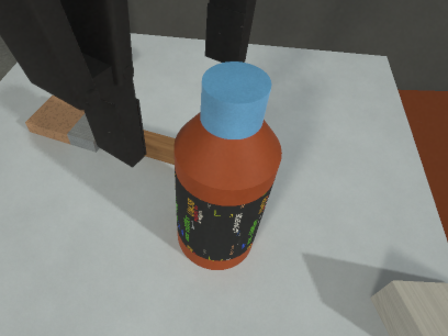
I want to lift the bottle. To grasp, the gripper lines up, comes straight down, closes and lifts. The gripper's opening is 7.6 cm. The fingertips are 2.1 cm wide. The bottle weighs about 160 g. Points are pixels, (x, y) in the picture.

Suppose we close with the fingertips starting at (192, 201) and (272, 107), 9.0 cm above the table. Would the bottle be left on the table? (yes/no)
no
